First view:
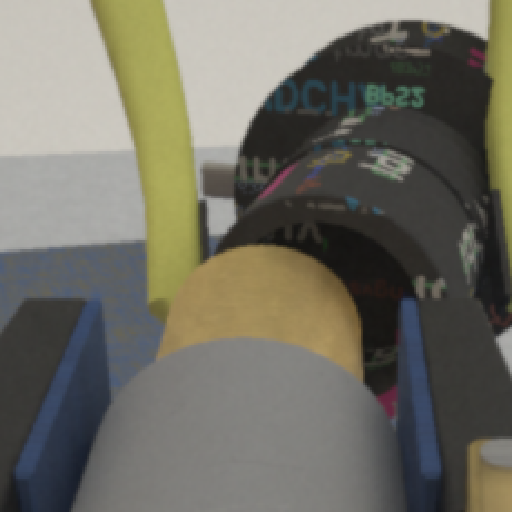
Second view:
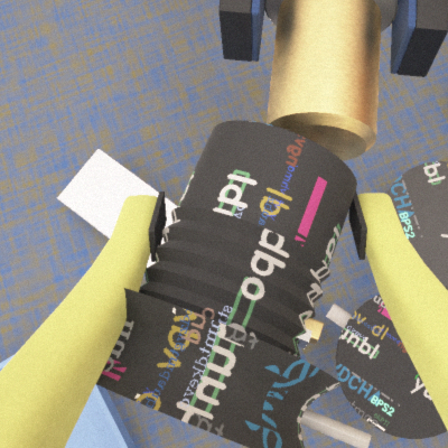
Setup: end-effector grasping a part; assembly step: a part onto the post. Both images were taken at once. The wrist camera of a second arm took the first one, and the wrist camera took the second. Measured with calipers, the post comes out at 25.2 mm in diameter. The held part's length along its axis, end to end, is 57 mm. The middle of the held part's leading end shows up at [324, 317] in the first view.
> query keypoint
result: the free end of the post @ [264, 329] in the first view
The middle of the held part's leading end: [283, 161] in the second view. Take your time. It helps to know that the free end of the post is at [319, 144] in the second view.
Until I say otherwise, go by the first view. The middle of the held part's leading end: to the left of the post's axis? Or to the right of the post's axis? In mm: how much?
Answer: 8 mm right
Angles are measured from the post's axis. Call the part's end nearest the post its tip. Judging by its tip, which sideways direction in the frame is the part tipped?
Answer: Left
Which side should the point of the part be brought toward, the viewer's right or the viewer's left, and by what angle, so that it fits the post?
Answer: The viewer's right, 15°
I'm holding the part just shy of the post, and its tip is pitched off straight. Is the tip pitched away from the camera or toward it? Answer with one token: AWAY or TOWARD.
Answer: AWAY
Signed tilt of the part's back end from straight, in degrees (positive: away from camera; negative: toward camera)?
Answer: -2°
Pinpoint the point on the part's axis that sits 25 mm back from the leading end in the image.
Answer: [368, 249]
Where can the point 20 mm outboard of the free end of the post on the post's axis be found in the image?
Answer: [271, 270]
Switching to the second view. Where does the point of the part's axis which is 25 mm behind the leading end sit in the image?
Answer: [242, 263]
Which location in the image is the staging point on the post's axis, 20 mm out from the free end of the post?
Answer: [313, 229]
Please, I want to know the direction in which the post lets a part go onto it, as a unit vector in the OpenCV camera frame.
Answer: [0.10, -0.94, 0.34]
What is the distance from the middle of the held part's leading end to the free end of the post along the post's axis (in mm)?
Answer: 5
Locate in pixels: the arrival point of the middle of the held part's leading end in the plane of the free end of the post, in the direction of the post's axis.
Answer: [285, 142]
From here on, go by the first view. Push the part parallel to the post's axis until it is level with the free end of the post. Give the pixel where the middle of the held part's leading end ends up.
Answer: [324, 332]
